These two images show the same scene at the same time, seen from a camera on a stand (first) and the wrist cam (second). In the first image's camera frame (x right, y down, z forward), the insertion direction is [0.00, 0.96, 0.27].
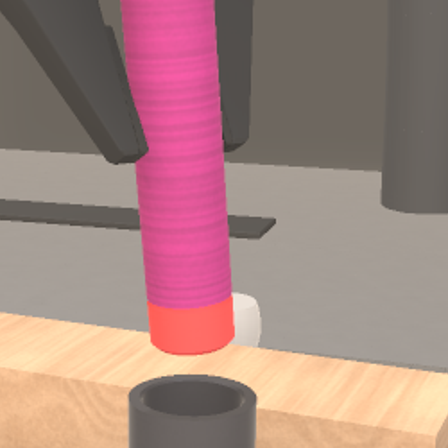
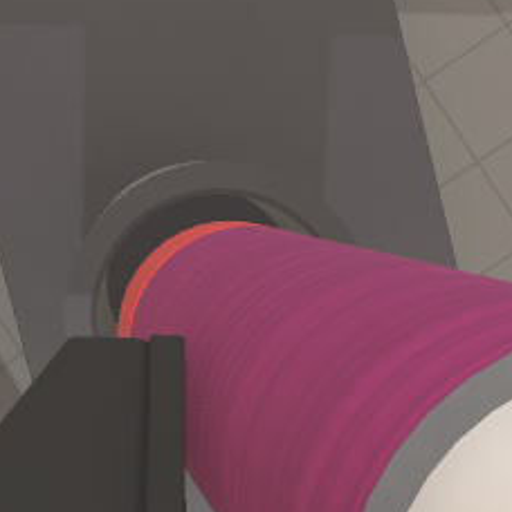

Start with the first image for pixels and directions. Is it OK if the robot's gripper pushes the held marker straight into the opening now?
Not yet. Swing the held marker's rear end 4.5° right and 3.4° farther from the camera, pivoting on its leading end. Then guide it straight in.
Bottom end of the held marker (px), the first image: (193, 341)
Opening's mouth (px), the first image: (192, 396)
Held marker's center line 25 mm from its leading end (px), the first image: (183, 216)
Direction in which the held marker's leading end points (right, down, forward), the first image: [0.08, 0.94, 0.33]
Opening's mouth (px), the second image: (218, 315)
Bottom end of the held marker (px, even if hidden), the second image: (226, 330)
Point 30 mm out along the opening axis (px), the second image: (243, 362)
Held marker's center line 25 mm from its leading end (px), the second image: (293, 376)
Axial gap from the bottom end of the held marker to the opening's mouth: 1.12 cm
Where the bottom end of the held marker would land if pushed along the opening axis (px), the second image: (218, 315)
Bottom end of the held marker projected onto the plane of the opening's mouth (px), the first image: (192, 396)
